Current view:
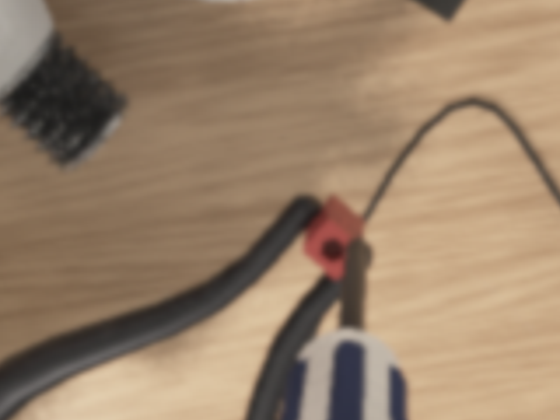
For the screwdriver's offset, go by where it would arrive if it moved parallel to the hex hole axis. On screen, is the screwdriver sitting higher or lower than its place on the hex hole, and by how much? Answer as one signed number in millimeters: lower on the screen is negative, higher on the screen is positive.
+3 mm

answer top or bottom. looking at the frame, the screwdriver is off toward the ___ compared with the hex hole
top

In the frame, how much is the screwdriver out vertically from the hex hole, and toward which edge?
3 mm, toward the top edge

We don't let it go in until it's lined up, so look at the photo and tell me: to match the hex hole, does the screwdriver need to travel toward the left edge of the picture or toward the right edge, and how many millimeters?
Toward the left edge, 5 mm

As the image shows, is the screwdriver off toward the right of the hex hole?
Yes

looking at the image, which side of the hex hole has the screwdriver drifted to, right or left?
right
